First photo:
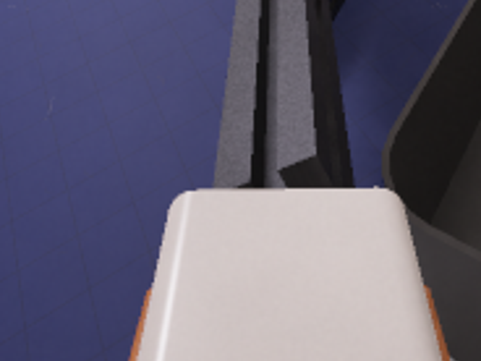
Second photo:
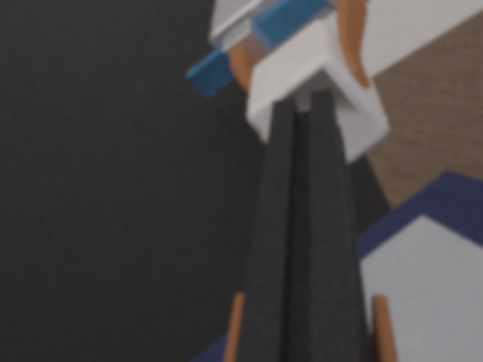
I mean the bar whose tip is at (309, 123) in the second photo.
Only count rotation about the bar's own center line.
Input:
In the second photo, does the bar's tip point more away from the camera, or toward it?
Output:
away

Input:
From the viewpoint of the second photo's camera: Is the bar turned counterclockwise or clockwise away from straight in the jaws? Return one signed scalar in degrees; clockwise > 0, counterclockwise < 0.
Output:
-13.5

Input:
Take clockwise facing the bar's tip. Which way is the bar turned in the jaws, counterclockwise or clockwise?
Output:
clockwise
